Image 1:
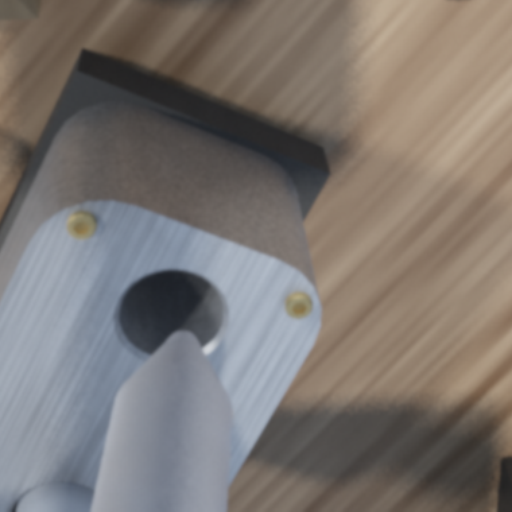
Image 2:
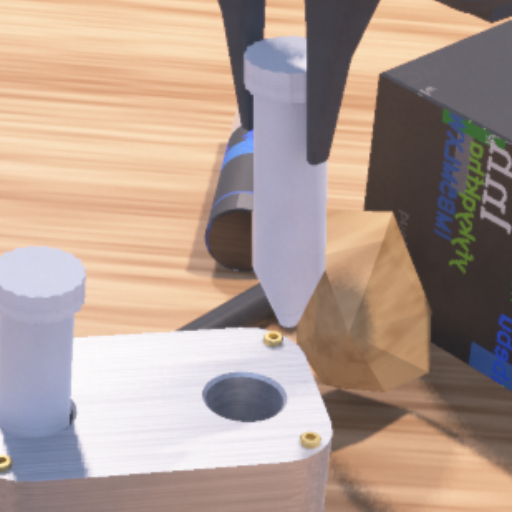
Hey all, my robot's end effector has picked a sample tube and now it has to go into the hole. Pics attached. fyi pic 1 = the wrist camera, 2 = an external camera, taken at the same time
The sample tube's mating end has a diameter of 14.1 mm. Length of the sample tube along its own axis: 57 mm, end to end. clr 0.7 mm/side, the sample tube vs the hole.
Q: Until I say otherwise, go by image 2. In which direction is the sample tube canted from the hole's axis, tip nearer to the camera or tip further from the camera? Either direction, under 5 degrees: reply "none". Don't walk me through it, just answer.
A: none

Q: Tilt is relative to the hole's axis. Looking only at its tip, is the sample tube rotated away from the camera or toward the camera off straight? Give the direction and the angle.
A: Toward the camera, 4°
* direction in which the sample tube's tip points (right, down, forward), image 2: [-0.03, 0.90, 0.42]
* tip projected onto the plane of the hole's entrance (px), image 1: (182, 270)

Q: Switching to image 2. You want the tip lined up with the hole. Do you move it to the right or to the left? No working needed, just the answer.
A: left

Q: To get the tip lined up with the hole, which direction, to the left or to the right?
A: left
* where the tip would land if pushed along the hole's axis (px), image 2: (282, 388)
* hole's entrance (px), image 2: (244, 396)
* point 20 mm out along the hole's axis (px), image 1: (170, 416)

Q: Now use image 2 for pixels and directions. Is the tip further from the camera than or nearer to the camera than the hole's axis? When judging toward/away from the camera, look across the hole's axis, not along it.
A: further
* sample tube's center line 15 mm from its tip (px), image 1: (171, 427)
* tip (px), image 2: (288, 322)
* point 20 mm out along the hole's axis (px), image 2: (252, 311)

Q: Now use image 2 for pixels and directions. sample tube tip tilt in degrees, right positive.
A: 4

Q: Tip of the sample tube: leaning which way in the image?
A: Right
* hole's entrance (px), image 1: (171, 318)
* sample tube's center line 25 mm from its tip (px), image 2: (289, 208)
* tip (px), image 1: (183, 341)

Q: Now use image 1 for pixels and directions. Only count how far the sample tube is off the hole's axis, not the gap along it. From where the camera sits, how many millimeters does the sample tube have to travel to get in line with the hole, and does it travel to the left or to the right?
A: 1.6 mm, to the left

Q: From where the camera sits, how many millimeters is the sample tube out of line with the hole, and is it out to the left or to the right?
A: 1.6 mm, to the right
